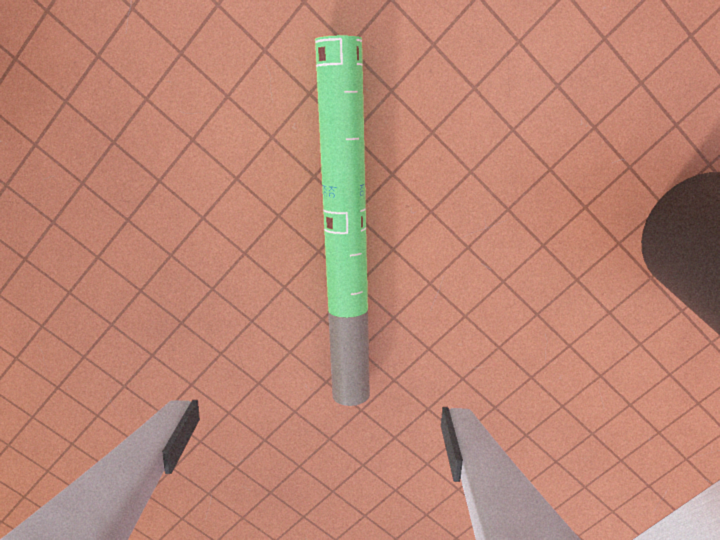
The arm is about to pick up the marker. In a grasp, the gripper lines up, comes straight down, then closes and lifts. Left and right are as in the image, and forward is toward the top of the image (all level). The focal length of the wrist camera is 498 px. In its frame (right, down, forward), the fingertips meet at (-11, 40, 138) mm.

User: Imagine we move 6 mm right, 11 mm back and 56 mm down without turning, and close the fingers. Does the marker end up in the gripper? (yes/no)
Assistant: no

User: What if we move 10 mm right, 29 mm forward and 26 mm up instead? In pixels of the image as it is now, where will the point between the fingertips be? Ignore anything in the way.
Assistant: (353, 369)

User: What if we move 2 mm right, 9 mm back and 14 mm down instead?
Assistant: (331, 411)
